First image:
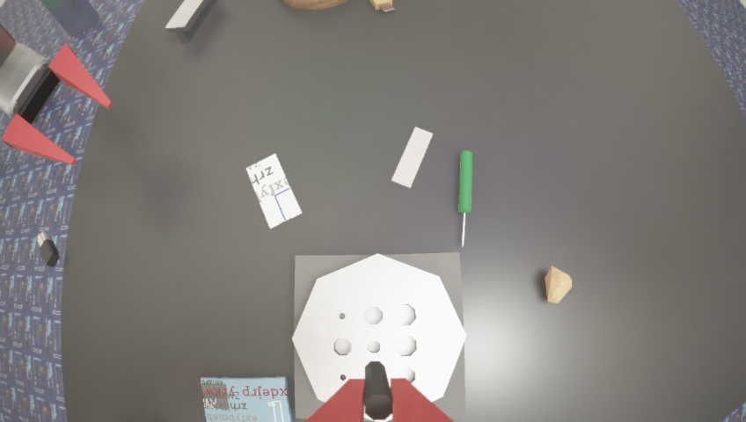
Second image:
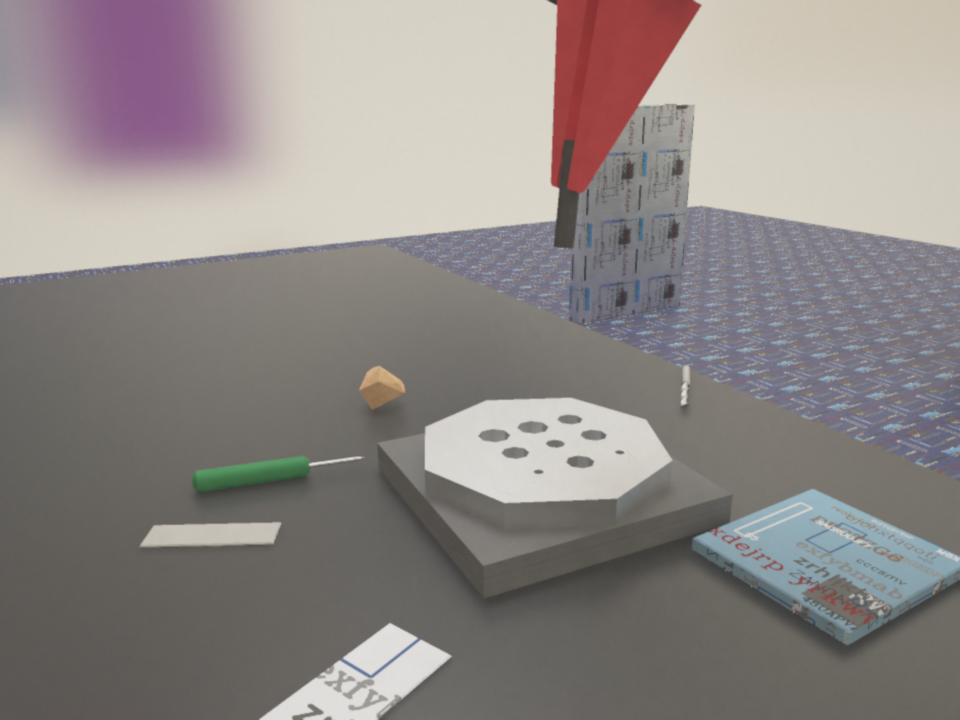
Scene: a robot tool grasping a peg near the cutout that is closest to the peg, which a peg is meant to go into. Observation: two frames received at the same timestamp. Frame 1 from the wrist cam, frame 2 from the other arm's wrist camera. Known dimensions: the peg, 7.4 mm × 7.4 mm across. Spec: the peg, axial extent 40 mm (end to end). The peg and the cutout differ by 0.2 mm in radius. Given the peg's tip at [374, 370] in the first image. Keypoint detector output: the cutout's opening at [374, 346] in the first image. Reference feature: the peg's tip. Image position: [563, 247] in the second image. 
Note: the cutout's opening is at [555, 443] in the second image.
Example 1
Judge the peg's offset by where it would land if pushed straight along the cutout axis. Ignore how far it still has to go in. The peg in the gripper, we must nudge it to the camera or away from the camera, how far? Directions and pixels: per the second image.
To the camera, 2 mm.
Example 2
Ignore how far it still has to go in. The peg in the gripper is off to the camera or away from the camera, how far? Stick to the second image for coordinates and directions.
Away from the camera, 2 mm.
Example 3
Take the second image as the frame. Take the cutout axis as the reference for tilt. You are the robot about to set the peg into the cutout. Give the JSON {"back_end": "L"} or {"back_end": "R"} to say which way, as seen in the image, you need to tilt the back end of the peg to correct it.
{"back_end": "L"}
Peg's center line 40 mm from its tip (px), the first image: [378, 407]
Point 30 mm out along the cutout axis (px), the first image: [373, 351]
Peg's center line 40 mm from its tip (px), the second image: [574, 140]
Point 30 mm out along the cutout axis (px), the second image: [556, 377]
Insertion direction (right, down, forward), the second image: [0.01, 0.95, 0.33]
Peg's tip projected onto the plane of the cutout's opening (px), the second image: [558, 442]
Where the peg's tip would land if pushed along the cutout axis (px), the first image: [375, 350]
